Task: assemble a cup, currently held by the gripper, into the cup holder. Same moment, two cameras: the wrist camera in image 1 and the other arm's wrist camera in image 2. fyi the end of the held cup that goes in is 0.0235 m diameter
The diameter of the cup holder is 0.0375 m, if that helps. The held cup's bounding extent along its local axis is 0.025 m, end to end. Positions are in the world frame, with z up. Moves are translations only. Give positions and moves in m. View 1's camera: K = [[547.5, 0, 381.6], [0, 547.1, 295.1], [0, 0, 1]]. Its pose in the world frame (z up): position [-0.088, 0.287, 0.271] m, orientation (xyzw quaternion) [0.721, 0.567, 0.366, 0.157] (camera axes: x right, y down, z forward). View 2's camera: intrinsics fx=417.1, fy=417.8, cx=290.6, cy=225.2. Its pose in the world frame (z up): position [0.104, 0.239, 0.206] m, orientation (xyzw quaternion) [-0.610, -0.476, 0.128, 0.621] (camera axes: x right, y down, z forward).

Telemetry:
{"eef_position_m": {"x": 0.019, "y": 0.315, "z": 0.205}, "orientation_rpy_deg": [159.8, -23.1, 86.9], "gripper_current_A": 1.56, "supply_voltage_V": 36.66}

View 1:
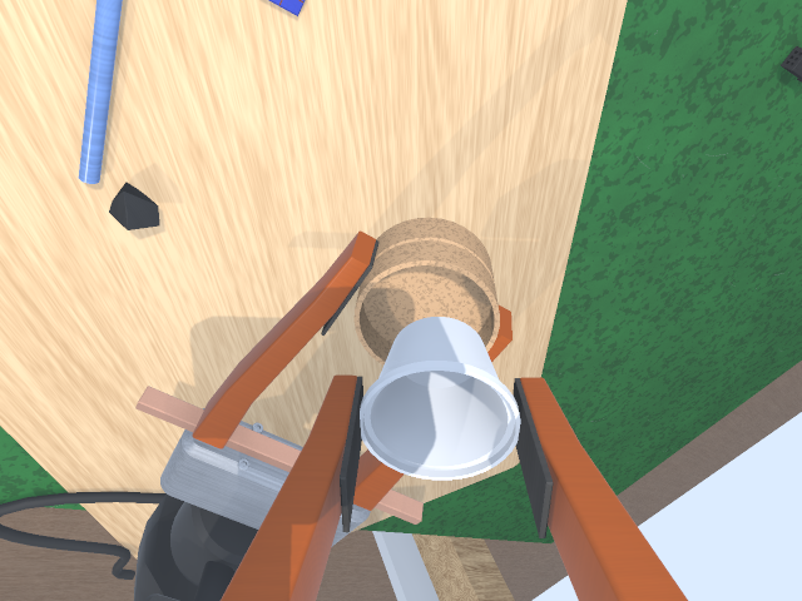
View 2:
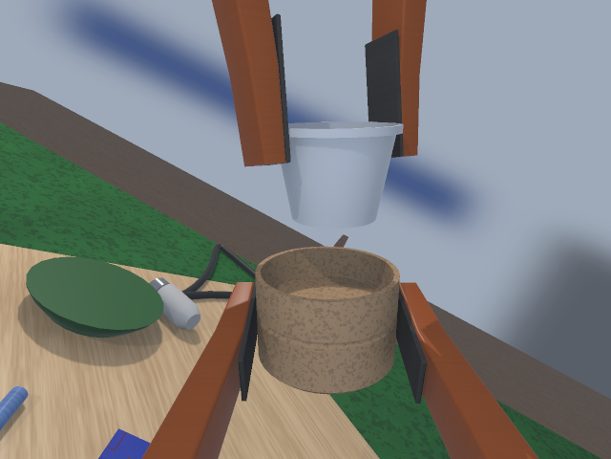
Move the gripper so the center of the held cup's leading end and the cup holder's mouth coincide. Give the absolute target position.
{"x": 0.023, "y": 0.318, "z": 0.191}
